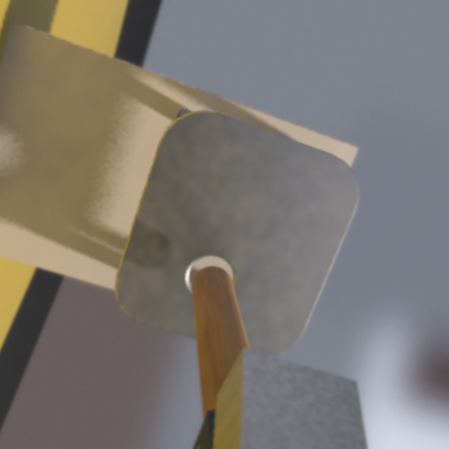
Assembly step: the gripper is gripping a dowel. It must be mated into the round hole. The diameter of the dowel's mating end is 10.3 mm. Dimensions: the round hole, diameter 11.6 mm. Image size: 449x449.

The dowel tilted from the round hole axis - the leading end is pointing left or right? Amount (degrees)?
0°
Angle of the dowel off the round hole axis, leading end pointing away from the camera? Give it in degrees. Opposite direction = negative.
0
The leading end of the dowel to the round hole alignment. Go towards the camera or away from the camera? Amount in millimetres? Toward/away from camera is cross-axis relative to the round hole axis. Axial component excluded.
away, 0.3 mm
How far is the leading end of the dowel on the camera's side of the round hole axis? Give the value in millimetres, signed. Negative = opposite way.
+0.3
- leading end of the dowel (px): (211, 285)
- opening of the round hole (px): (211, 278)
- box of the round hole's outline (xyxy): [188, 257, 233, 298]
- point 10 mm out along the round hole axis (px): (213, 292)
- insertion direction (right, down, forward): [-0.07, -0.30, 0.95]
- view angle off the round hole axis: 20°
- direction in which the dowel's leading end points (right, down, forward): [-0.07, -0.31, 0.95]
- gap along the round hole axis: 6.2 mm
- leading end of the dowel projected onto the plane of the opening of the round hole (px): (210, 277)
